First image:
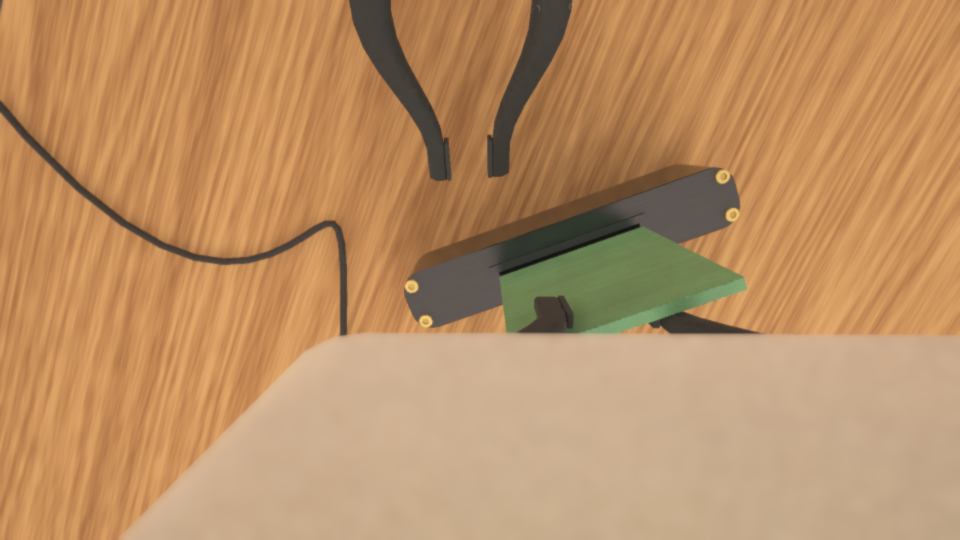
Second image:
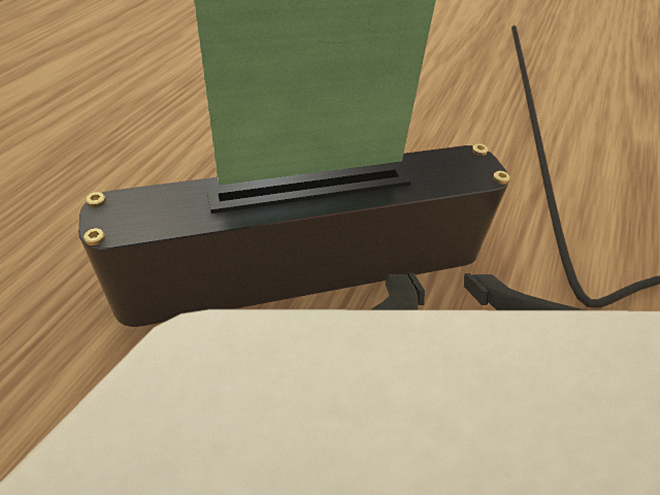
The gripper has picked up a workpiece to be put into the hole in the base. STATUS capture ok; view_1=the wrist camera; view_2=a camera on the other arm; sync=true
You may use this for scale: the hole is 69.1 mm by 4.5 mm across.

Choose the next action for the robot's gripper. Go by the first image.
It's lined up and straight, so guide it straight in.
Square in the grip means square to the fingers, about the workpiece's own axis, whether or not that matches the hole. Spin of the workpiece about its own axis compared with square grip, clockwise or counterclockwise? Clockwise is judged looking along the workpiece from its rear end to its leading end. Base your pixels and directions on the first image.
Counterclockwise
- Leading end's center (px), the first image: [571, 255]
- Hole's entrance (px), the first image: [569, 252]
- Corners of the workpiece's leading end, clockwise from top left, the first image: [499, 276], [642, 226], [645, 234], [502, 284]
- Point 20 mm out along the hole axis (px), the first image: [577, 261]
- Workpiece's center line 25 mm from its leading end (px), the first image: [581, 268]
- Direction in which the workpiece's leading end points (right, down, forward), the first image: [-0.01, -0.23, 0.97]
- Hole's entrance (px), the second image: [311, 184]
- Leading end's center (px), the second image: [313, 169]
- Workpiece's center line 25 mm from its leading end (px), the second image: [315, 110]
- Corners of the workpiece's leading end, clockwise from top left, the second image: [217, 178], [398, 155], [401, 161], [218, 185]
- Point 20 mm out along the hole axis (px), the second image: [313, 140]
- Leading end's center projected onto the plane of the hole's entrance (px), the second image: [312, 184]
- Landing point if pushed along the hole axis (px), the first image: [569, 252]
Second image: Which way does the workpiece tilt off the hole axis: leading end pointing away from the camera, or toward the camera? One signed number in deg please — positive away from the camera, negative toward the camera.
0
